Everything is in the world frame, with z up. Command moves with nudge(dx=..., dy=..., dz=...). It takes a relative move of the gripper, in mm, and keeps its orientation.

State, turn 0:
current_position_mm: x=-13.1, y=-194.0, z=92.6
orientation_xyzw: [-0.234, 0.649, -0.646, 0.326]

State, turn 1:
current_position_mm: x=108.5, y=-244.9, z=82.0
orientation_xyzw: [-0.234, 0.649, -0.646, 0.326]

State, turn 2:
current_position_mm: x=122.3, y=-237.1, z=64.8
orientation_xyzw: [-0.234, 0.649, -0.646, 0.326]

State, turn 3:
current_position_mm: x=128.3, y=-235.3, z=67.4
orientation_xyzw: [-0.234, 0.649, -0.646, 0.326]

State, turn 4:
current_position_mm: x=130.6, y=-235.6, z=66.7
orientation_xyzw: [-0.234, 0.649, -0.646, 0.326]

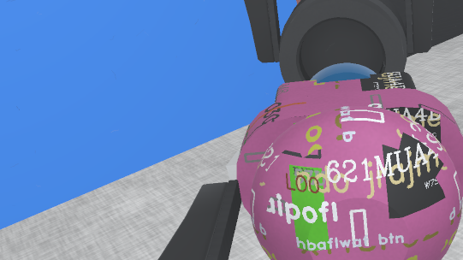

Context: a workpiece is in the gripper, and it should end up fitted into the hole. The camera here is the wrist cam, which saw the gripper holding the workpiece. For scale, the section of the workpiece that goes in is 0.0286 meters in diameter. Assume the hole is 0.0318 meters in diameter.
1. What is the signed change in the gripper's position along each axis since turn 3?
x=2.3, y=-0.3, z=-0.7
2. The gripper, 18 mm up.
nudge(dx=0.0, dy=0.0, dz=18.0)
